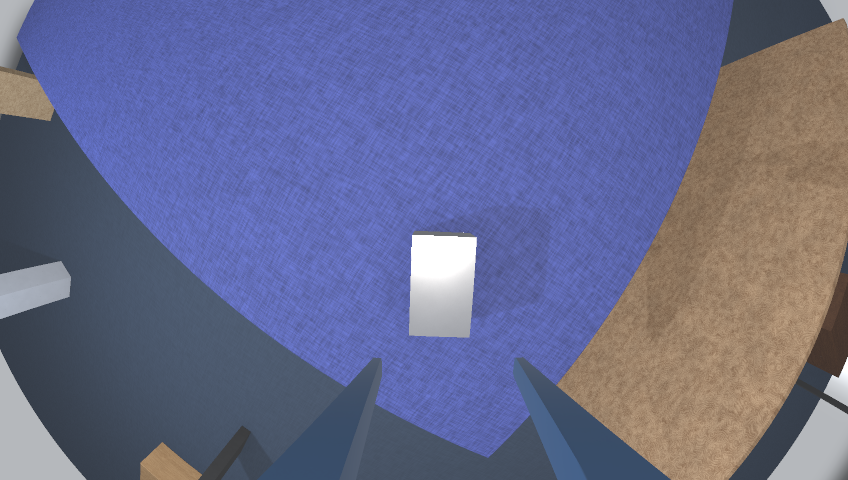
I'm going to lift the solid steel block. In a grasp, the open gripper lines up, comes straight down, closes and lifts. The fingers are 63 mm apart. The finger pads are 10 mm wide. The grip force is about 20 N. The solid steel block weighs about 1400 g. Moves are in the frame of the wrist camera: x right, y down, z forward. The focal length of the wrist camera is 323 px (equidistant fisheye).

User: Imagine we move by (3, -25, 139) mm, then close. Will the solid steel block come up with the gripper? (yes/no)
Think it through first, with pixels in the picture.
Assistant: Open fingertips: (405, 279) and (476, 279)
Their height above the table: 13 mm
Way in: clear.
The fingers overlap it by 28 mm from their tips.
Width at the pads: 50 mm
Once gripped, the pads press on it head-on.
Weight: about 1400 g
Center of mass: (441, 282), 1 mm horizontally from the middle of where it's gripped
The pads can hold that.
Answer: yes

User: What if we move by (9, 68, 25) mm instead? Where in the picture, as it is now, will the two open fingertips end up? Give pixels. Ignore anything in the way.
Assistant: (405, 448) and (506, 445)
